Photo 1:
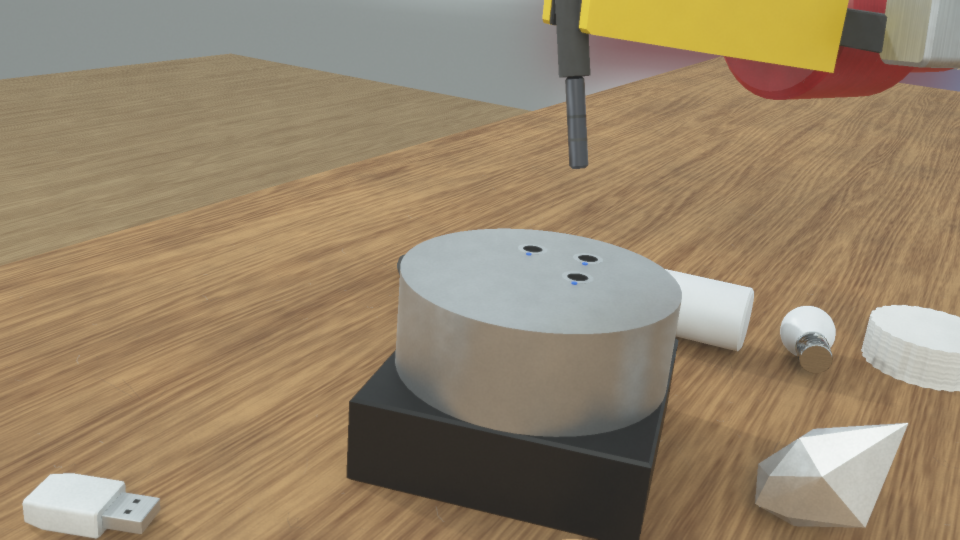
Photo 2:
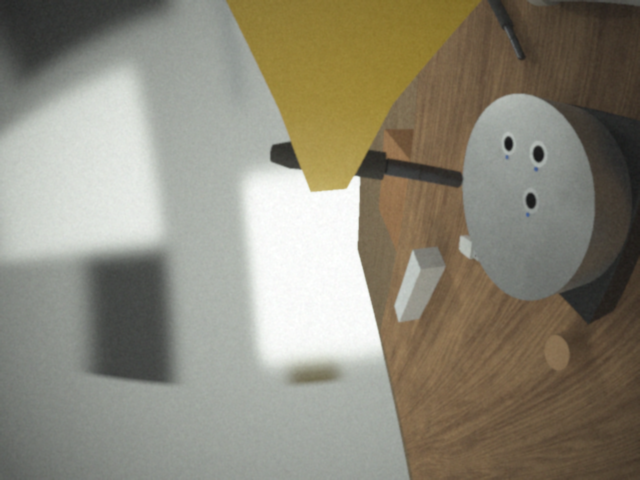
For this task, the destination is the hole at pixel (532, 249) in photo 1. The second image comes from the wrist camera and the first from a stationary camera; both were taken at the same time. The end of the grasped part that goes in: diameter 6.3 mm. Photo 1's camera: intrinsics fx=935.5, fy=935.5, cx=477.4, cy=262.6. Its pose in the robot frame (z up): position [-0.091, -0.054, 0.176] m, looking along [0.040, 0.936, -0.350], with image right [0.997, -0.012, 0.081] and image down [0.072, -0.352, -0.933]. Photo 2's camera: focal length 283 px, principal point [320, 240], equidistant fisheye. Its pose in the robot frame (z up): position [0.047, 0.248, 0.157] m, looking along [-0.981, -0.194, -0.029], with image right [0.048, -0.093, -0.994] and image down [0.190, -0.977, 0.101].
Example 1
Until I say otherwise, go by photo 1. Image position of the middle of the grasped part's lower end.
[578, 168]

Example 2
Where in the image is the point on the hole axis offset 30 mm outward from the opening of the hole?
[541, 168]

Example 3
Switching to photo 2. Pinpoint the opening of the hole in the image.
[508, 143]

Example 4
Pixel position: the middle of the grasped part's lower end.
[461, 180]

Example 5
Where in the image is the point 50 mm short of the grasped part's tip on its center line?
[328, 158]

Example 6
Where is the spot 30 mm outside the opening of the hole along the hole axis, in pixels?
[455, 141]

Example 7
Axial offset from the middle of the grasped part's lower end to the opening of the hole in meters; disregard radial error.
0.035 m

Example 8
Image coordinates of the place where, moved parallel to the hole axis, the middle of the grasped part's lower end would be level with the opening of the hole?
[526, 179]

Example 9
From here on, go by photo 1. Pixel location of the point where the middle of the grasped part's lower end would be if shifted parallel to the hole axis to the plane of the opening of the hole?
[566, 267]

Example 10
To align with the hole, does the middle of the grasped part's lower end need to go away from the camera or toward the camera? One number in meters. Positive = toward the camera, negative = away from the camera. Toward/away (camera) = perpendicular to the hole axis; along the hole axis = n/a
-0.015

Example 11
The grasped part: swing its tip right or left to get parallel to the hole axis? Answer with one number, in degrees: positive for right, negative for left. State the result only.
-9

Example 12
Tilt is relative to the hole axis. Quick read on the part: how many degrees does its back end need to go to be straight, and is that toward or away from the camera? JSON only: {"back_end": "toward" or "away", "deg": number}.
{"back_end": "toward", "deg": 11}

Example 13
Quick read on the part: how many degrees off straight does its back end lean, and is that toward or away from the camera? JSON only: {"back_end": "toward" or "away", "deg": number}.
{"back_end": "away", "deg": 11}

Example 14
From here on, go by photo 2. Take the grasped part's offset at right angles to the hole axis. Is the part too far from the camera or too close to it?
Too close to the camera, by 12 mm.

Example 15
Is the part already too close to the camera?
Yes

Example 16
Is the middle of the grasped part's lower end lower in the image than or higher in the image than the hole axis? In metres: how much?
Lower, 0.015 m

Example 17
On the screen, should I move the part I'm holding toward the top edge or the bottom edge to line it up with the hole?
top
